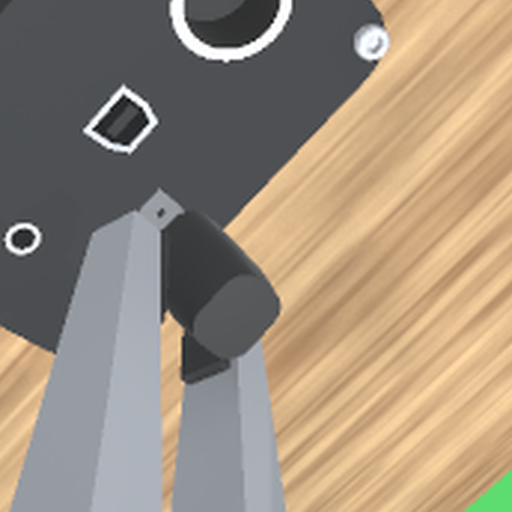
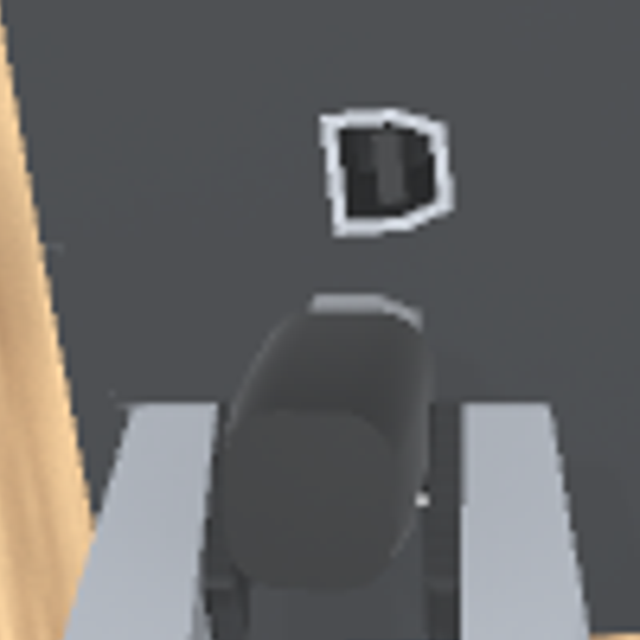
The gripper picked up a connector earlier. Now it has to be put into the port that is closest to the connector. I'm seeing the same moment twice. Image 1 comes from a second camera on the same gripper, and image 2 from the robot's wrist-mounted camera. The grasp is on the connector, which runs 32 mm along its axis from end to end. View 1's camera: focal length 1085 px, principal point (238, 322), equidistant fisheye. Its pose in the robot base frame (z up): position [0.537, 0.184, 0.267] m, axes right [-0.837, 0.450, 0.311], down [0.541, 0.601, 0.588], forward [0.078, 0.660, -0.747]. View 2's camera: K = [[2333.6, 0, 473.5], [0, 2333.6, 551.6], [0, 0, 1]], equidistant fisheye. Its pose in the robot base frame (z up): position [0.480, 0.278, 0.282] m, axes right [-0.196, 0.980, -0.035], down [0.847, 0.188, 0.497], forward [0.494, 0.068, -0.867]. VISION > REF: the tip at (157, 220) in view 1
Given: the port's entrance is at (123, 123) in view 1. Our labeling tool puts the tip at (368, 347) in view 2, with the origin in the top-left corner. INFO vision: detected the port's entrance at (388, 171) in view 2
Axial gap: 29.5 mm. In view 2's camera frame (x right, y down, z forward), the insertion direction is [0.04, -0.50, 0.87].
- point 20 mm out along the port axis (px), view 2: (370, 263)
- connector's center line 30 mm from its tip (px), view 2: (313, 491)
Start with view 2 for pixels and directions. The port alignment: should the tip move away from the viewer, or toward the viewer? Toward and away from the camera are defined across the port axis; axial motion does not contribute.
toward
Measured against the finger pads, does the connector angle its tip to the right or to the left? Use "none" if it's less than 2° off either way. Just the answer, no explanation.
right
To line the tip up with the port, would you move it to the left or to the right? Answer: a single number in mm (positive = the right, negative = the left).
-1.0
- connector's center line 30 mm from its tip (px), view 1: (232, 311)
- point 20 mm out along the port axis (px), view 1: (151, 177)
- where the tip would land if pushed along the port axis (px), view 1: (115, 134)
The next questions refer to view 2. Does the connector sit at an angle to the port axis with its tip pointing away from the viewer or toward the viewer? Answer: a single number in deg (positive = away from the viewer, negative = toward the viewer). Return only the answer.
8
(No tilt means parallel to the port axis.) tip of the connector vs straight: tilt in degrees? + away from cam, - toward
+8°
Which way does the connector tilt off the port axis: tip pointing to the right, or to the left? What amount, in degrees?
right, 3°
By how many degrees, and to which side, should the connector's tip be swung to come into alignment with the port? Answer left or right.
3 degrees, left
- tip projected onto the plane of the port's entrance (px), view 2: (395, 199)
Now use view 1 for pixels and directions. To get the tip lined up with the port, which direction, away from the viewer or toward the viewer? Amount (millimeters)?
toward, 1.4 mm
